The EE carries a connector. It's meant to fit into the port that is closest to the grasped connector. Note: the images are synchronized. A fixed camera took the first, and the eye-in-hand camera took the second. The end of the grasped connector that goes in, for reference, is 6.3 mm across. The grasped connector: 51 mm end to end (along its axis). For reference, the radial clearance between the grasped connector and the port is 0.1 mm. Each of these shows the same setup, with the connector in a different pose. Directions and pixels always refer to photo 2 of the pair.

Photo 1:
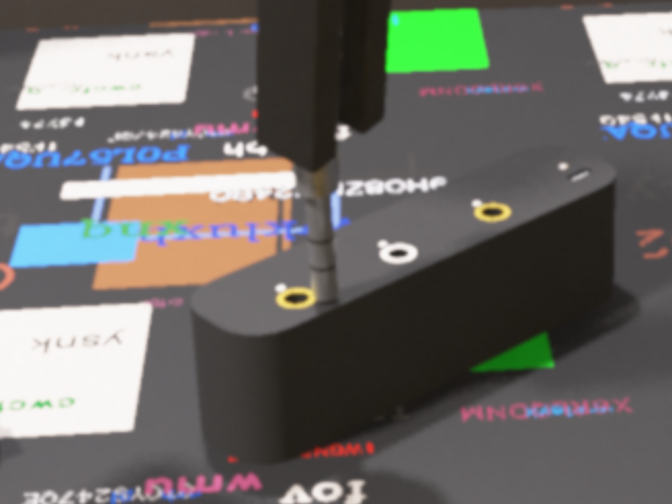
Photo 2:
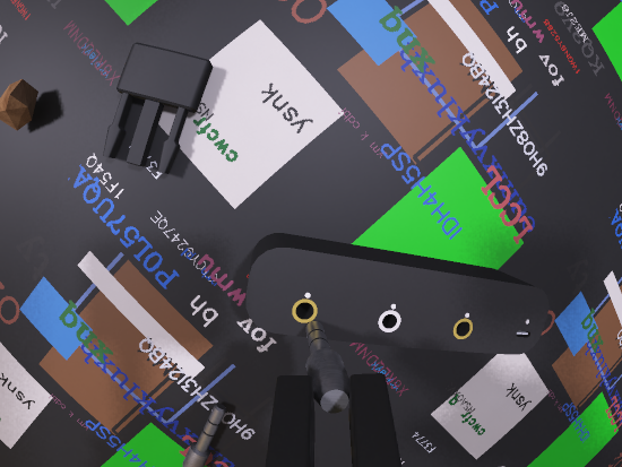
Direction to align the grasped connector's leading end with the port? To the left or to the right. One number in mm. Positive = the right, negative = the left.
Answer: -1.3

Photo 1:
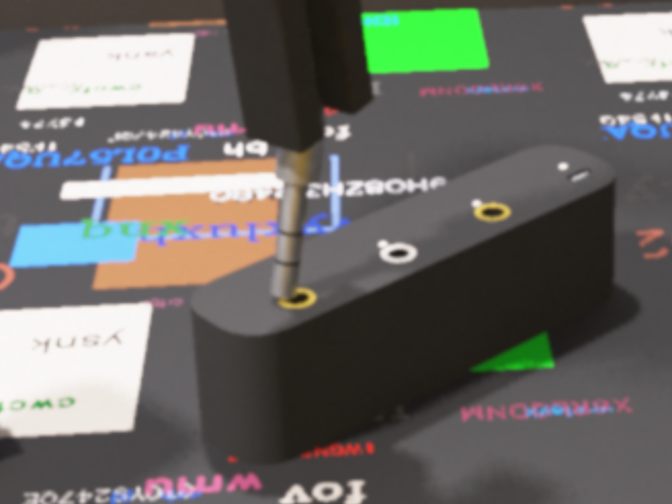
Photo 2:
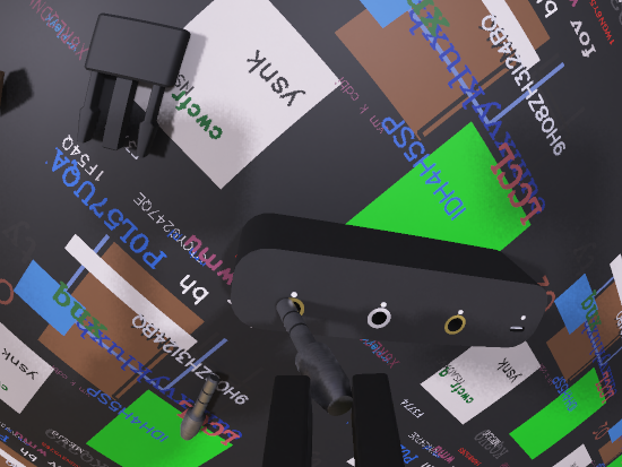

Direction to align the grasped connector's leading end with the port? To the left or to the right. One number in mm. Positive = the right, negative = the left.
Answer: 2.3

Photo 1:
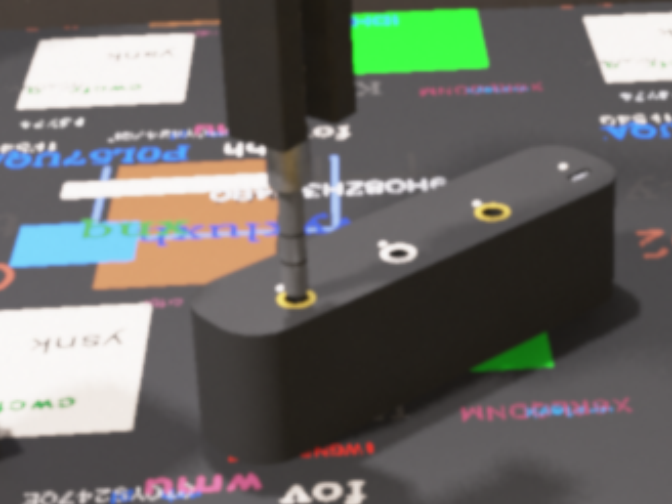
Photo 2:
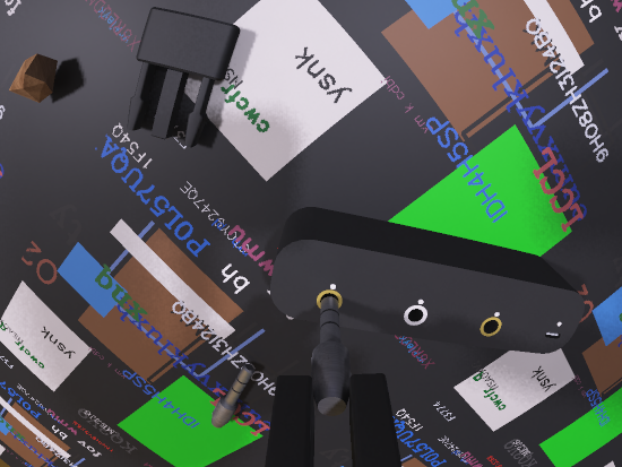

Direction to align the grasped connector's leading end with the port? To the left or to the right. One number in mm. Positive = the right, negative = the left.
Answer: 0.0

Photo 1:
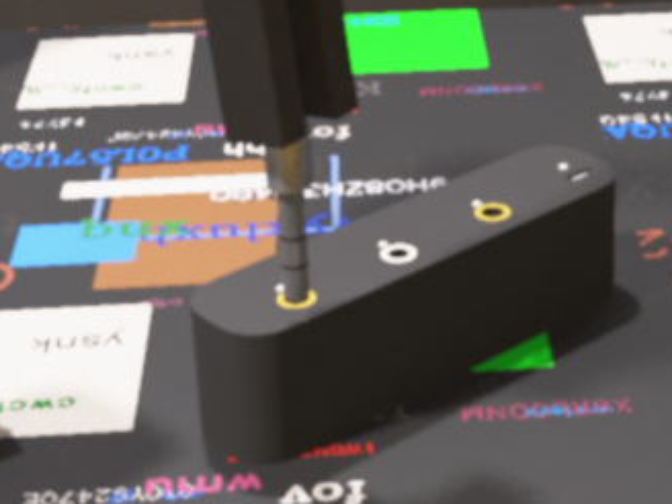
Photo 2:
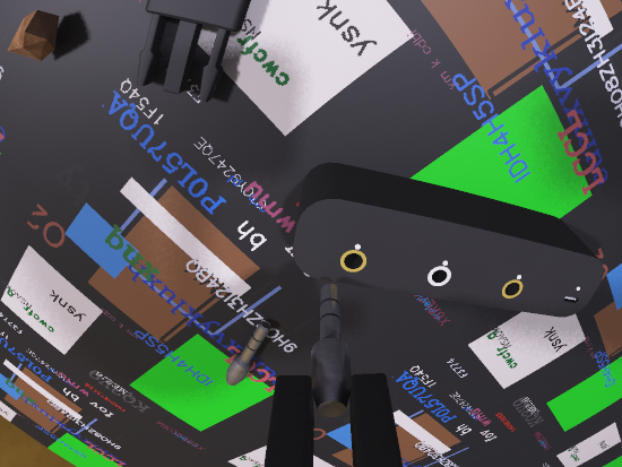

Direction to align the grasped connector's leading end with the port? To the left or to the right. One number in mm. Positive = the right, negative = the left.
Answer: 8.7

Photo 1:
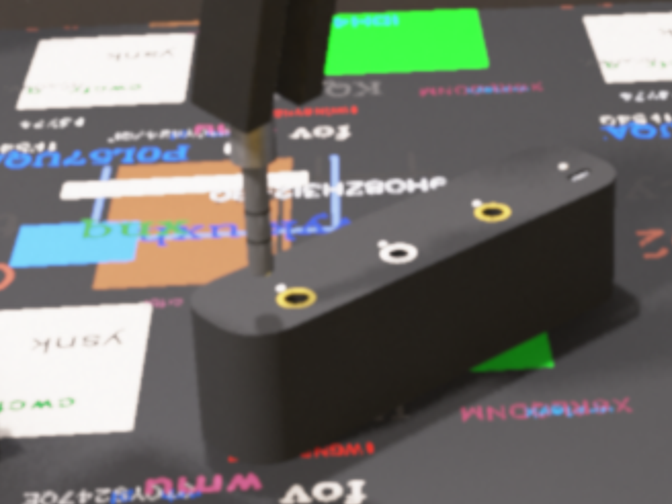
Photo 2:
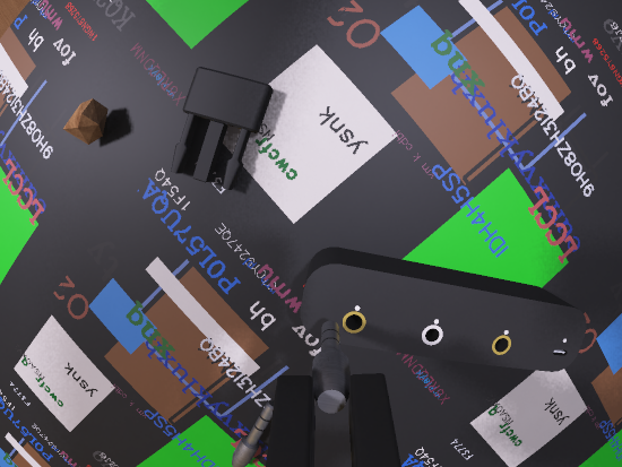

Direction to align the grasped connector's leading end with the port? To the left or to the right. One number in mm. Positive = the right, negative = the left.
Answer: 9.1
